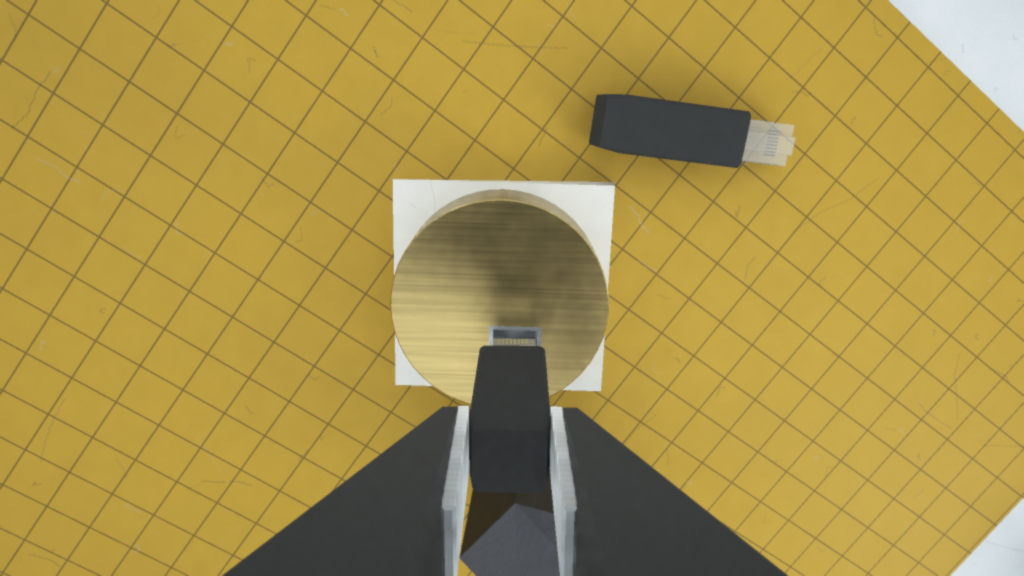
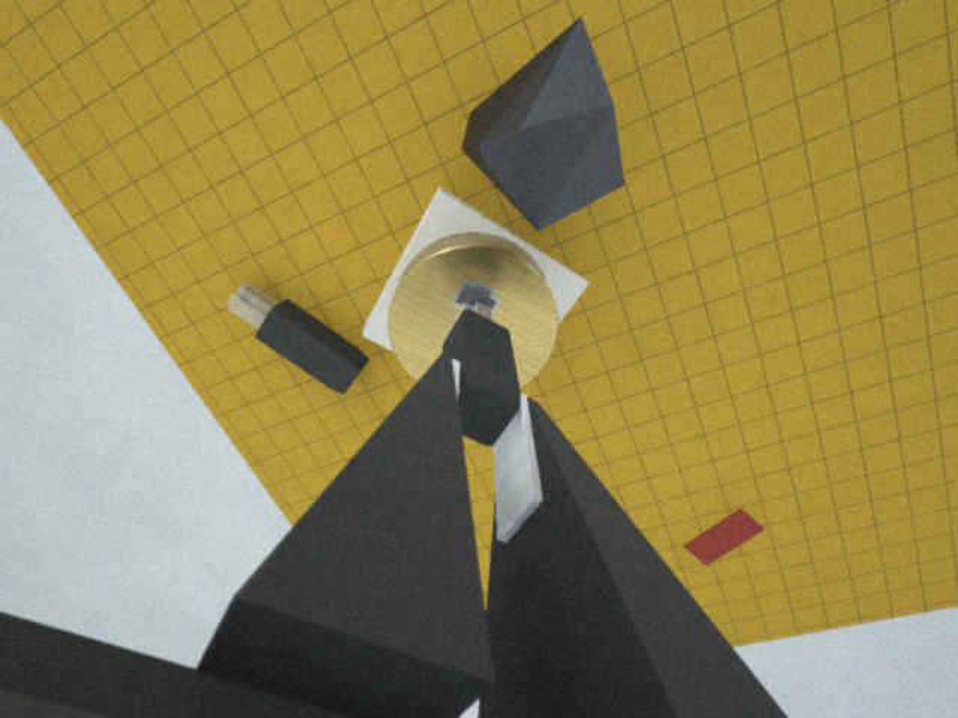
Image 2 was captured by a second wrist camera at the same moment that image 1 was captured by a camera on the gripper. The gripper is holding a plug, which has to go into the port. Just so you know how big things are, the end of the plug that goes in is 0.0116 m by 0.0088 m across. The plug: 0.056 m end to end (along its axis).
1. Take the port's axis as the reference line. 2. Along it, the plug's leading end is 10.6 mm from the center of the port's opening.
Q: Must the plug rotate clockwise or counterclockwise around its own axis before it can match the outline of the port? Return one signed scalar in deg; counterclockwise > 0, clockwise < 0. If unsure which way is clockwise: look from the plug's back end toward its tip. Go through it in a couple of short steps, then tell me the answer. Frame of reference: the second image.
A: Across its tip, its midline runs from (459,310) to (490,326)
Matched to the port, that would run from (459,310) to (490,327)
So it's rolled about 1° counterclockwise
So: -1

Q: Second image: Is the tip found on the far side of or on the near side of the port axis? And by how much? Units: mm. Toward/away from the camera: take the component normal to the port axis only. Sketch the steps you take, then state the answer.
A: The second image: tip at (475,318), port at (476,301)
The first image: tip at (512,350), port at (514,342)
Let g be the gap along the axis, d the offset away from the second image's camera, and s the offset to the right in the second image
s ≈ -0.5 mm
In the second image it looks 5.5 mm out along the axis: 0.36 g + 0.93 d = 5.5
In the first image it looks 2.0 mm out along the axis: 0.35 g - 0.82 d + 0.47 s = 2.0
Solving: g = 10.6 mm, d = 1.8 mm
So: far side, 1.8 mm
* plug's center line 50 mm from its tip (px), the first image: (509,445)
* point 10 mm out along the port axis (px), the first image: (514,355)
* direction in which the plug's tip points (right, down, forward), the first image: [0.02, -0.28, 0.96]
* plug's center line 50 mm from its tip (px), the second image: (478,401)
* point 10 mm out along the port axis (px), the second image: (476,312)
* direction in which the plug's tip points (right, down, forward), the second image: [-0.02, -0.46, 0.89]
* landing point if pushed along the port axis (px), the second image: (475,306)
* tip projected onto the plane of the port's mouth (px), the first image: (513,336)

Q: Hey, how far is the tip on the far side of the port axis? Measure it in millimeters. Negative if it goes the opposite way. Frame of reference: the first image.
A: -1.8

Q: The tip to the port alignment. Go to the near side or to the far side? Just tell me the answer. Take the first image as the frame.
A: far side
